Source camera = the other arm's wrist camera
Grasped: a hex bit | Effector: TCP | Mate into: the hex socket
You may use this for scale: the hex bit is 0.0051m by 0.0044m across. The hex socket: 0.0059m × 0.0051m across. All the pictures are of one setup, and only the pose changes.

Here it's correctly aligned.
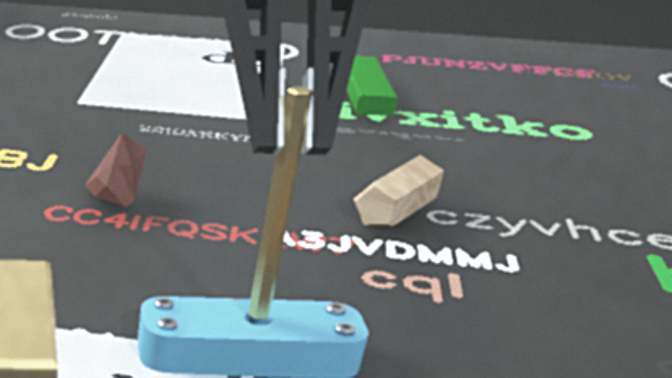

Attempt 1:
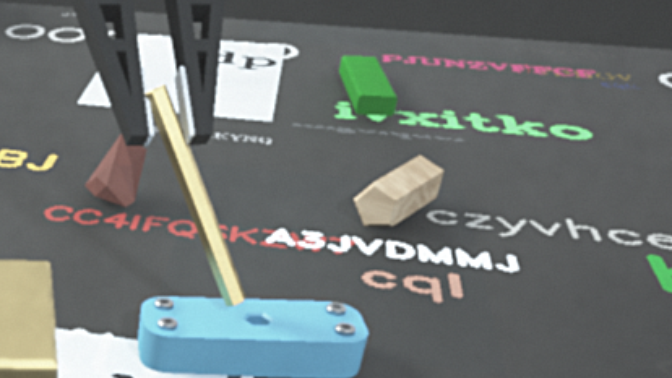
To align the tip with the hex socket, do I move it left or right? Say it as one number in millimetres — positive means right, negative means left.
+6
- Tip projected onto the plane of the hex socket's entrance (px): x=234, y=313

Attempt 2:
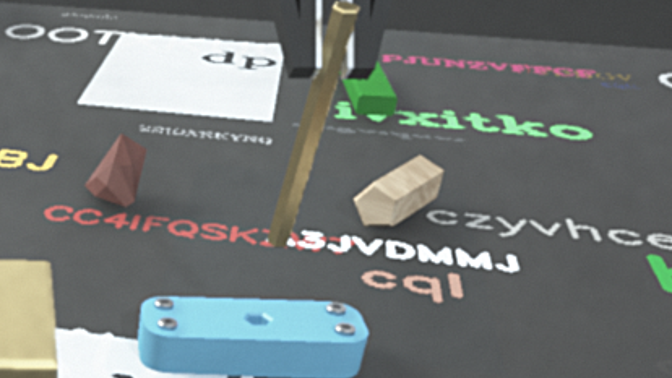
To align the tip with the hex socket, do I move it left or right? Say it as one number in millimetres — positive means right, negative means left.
-1
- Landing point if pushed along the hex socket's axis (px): x=262, y=322

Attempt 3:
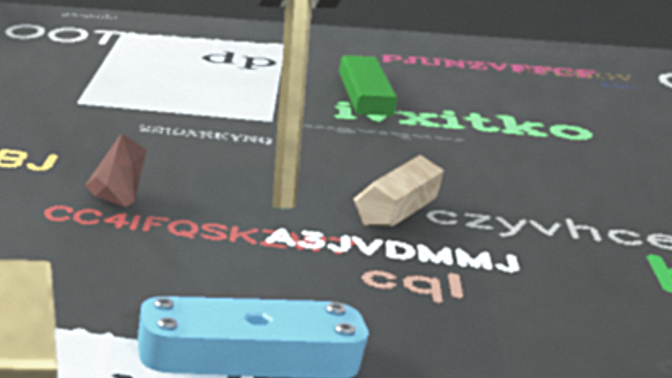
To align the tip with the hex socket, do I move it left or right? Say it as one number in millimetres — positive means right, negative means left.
-1
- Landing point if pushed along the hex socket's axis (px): x=261, y=328

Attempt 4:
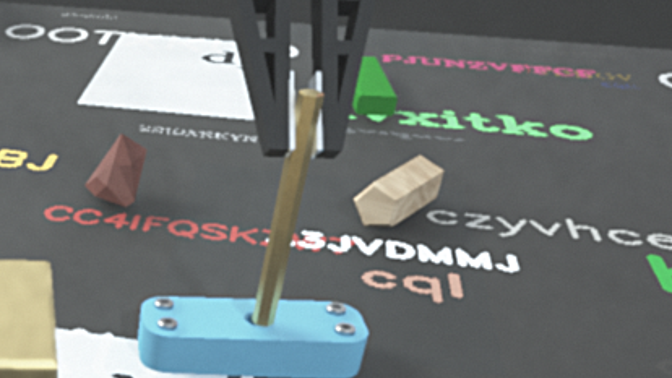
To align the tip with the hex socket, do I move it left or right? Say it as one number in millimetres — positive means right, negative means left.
-1
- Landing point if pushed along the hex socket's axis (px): x=261, y=327
